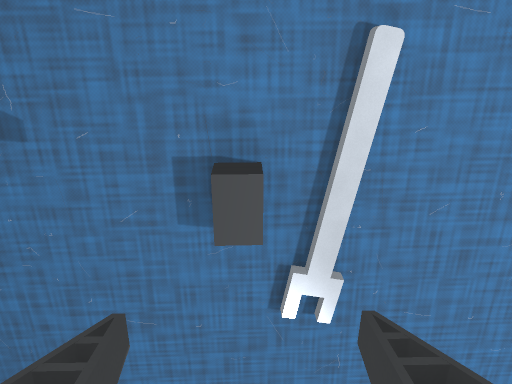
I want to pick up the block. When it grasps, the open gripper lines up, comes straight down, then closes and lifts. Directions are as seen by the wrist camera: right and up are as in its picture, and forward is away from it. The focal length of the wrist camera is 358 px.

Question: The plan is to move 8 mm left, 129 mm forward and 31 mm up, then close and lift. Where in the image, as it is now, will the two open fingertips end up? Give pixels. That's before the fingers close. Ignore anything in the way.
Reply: [189, 200] and [288, 199]

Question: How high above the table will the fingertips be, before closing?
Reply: 9 mm

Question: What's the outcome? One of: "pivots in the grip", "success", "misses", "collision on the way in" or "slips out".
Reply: success
